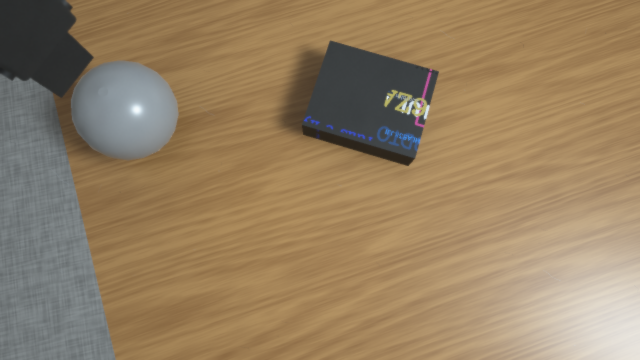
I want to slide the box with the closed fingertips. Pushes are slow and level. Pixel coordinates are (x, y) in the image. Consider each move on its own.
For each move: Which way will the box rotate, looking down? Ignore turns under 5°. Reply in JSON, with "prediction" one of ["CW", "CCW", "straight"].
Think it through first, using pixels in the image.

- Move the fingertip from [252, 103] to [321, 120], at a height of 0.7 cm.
Center of mass: [369, 103]
Looking along the push, its line passes 1.8 cm right of the center of mass.
Pushing on the right turns it counterclockwise.
Answer: {"prediction": "CCW"}

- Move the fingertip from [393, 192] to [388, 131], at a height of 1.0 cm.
Center of mass: [369, 103]
Looking along the push, its line passes 1.1 cm right of the center of mass.
Pushing on the right turns it counterclockwise.
Answer: {"prediction": "CCW"}
